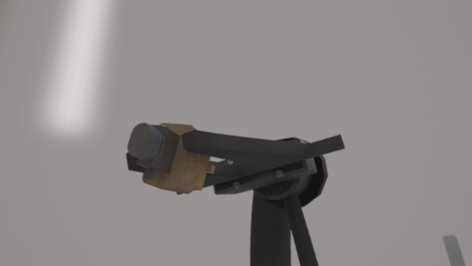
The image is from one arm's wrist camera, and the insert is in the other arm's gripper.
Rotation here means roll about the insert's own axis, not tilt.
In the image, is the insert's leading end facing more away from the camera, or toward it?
Toward
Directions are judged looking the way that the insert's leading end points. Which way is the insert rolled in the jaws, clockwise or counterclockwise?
Counterclockwise
